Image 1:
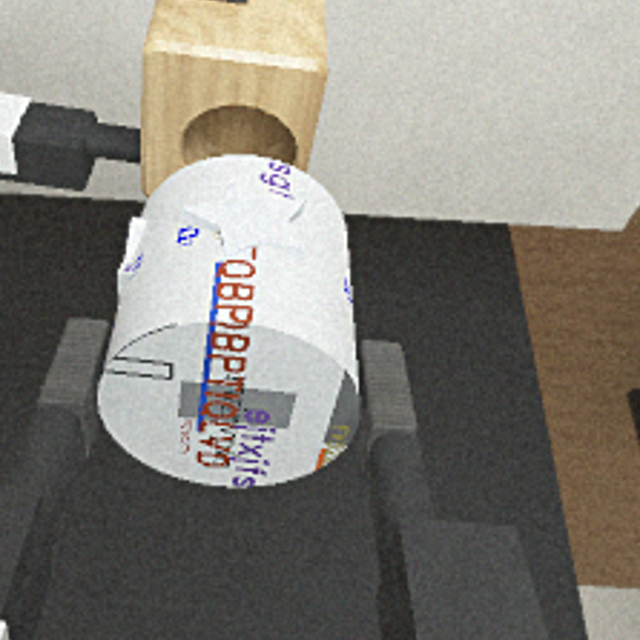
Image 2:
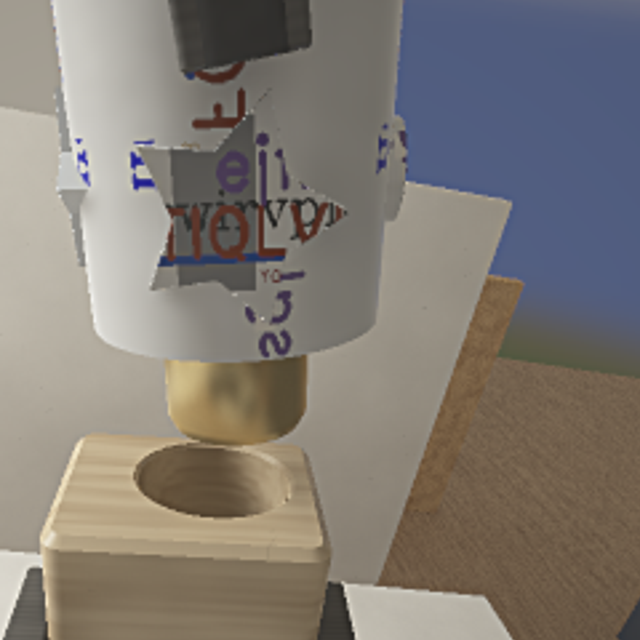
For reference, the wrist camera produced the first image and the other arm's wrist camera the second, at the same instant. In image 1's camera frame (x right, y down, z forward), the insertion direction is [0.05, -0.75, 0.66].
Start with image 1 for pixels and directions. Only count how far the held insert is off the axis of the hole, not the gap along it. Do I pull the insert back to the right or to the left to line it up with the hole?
left

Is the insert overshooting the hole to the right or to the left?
right

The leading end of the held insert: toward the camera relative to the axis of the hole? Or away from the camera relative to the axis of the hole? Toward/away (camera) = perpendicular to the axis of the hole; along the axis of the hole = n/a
Away

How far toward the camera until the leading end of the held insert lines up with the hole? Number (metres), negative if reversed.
0.0045

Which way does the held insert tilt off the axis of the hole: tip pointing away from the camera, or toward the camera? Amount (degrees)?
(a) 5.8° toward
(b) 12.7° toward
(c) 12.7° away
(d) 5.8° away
d
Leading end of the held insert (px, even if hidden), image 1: (246, 195)
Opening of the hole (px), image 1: (238, 155)
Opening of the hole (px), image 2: (214, 476)
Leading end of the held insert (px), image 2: (237, 419)
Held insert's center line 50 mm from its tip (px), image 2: (231, 172)
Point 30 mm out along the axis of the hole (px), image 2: (223, 348)
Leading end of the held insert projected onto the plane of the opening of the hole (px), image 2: (233, 470)
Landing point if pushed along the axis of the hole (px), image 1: (248, 167)
